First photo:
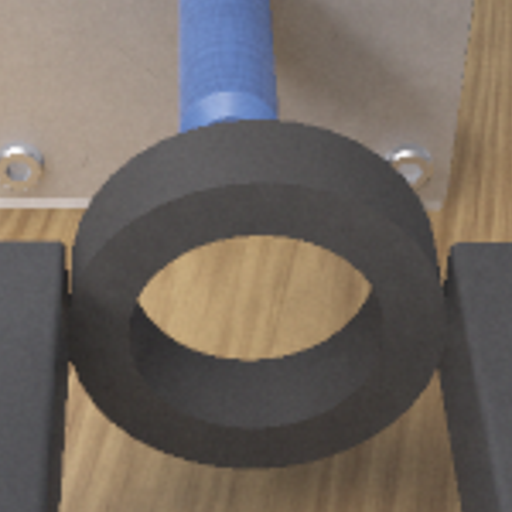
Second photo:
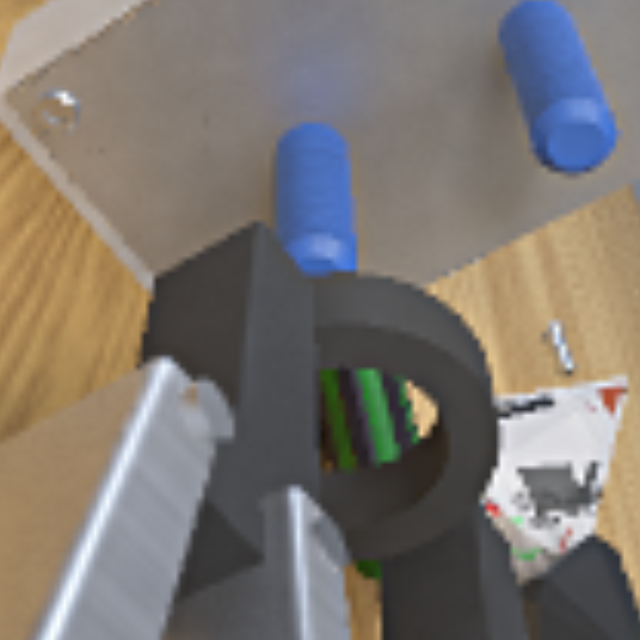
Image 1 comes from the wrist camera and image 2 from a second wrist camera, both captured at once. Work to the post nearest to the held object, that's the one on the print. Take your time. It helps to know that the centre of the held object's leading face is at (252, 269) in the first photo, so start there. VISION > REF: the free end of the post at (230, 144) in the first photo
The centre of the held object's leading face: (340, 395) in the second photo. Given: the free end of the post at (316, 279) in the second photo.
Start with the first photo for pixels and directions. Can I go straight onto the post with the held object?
Yes. It's lined up and straight, so guide it straight on.
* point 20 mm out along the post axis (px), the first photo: (235, 270)
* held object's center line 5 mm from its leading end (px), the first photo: (254, 304)
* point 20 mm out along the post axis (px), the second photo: (320, 382)
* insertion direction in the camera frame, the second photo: [0.00, -0.68, 0.74]
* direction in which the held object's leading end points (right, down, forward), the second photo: [0.00, -0.68, 0.74]
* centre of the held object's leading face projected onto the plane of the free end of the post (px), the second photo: (334, 281)
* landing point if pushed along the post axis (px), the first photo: (245, 131)

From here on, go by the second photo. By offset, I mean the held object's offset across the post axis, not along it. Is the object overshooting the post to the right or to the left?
right

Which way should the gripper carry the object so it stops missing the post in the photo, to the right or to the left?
It should carry it to the left.

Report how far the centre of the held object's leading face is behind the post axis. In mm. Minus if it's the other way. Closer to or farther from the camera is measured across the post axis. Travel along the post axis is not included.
0.5
